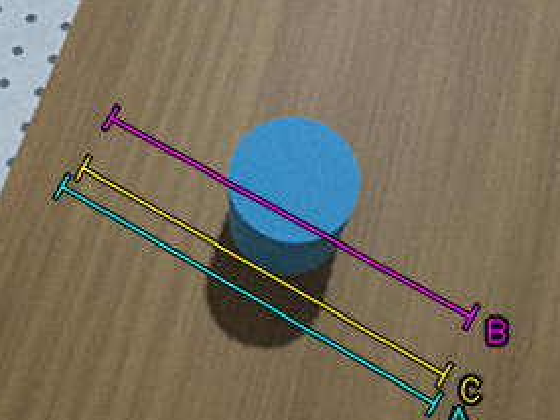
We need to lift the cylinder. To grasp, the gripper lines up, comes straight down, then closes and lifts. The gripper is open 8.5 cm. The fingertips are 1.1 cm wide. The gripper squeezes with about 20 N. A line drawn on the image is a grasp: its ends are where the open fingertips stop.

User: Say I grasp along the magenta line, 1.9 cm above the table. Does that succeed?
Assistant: Yes.
